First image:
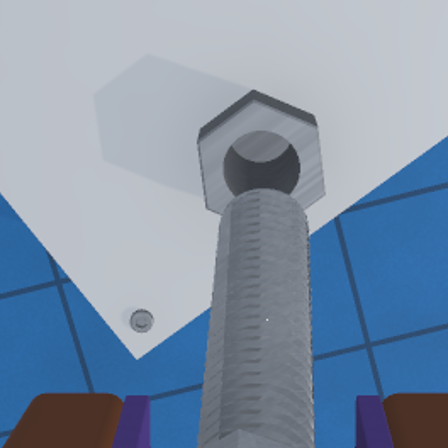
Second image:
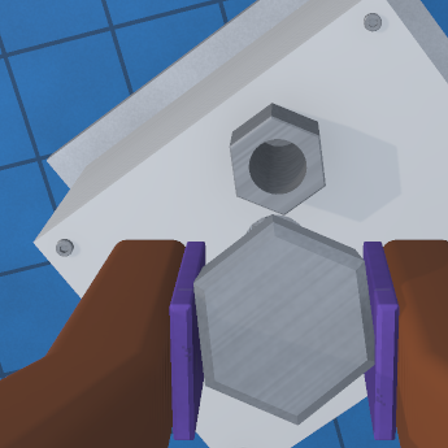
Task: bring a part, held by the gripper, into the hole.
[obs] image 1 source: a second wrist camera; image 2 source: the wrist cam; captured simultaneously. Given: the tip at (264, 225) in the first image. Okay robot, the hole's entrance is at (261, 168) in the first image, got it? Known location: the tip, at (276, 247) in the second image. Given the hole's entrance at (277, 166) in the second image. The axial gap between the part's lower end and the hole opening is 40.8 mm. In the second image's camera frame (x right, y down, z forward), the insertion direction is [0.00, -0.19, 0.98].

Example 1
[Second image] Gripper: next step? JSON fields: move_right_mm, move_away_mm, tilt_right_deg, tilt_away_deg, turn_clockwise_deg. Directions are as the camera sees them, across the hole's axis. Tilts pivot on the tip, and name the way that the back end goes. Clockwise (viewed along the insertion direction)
{"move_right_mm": 0.0, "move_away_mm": -1.2, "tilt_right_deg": -1, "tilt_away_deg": 16, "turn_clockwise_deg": 0}
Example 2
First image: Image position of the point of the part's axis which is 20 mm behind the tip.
(261, 315)
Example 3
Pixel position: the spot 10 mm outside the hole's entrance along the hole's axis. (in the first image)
(262, 182)
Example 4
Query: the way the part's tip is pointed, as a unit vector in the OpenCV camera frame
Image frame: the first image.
[0.03, -0.46, 0.89]
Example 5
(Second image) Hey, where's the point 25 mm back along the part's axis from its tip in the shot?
(278, 269)
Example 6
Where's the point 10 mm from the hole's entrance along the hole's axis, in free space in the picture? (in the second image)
(277, 182)
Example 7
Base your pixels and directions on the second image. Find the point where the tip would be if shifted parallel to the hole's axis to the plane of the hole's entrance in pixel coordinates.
(277, 172)
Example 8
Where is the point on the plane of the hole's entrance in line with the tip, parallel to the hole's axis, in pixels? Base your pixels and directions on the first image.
(261, 161)
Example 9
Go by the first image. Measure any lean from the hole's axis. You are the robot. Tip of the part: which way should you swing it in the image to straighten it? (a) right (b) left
b
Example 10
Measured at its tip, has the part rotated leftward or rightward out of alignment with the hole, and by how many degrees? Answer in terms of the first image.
Rightward, 1.5°
